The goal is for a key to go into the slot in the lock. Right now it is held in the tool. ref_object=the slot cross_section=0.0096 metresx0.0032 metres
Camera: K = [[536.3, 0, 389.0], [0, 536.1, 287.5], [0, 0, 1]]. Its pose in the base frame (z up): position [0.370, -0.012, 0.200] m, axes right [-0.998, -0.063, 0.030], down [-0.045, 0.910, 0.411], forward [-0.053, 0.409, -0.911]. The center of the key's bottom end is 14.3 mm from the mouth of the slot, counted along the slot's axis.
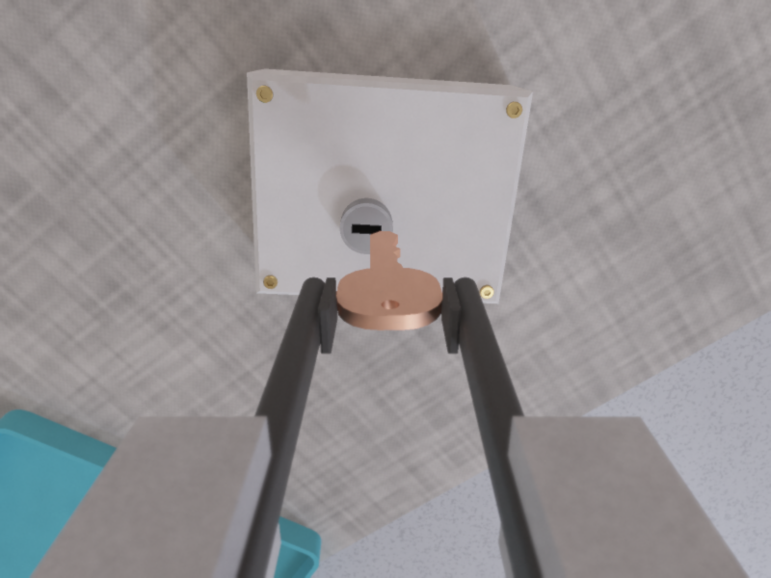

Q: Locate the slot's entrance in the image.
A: (366, 229)
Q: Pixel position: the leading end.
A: (385, 235)
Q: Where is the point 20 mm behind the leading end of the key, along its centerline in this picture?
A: (387, 263)
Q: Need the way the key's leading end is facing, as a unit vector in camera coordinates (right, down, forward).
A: [-0.03, -0.46, 0.89]
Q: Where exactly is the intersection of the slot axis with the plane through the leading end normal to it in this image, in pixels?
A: (366, 244)
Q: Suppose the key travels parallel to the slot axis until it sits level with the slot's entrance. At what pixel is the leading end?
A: (384, 220)
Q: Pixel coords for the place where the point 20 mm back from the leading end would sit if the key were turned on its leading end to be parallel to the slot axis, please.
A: (386, 260)
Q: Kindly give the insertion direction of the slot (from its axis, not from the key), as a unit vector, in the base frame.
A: [0.00, 0.00, -1.00]
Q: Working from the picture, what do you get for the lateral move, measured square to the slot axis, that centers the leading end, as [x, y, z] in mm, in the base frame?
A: [5.4, 3.1, 0.0]
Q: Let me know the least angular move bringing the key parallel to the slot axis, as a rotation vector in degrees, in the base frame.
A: [3, 0, 0]
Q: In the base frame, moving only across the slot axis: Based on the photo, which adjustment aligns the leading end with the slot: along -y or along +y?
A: +y
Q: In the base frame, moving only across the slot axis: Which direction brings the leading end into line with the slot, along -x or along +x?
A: +x
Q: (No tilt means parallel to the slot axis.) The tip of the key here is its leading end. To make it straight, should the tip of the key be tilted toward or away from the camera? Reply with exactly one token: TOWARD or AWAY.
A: AWAY
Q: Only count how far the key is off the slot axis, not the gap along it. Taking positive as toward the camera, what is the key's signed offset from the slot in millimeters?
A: +2.7 mm
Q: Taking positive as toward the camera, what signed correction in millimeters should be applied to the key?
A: -2.7 mm
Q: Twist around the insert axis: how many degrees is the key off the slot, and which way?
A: 4°, counterclockwise
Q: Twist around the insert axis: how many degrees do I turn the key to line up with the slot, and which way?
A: 4°, clockwise
